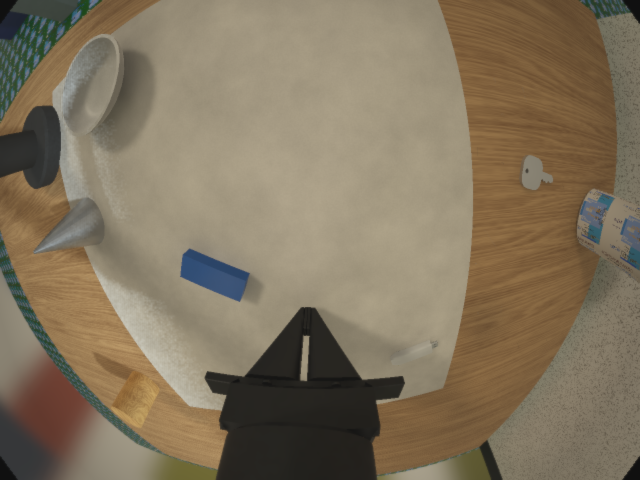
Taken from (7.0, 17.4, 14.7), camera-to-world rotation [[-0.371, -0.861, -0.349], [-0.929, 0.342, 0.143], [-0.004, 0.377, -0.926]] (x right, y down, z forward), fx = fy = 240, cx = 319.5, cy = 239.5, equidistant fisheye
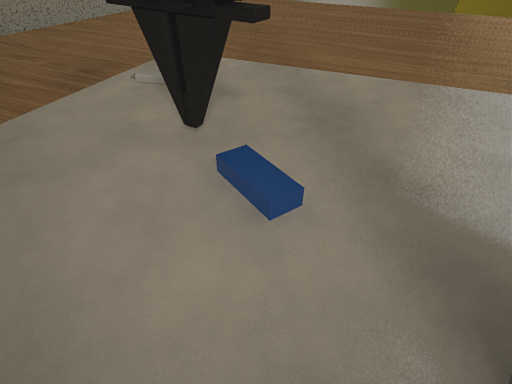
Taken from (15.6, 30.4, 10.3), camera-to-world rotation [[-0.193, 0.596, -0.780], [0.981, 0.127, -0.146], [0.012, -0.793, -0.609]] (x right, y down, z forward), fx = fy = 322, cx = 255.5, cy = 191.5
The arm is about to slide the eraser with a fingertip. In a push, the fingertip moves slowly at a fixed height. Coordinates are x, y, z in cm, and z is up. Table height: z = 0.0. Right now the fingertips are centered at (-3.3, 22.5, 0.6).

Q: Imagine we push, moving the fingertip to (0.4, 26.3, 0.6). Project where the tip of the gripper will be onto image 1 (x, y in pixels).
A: (240, 286)

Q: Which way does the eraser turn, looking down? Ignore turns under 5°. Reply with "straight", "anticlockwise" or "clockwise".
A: straight

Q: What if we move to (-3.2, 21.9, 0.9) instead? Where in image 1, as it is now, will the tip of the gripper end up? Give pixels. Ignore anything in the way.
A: (315, 310)

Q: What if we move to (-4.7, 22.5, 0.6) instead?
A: (315, 323)
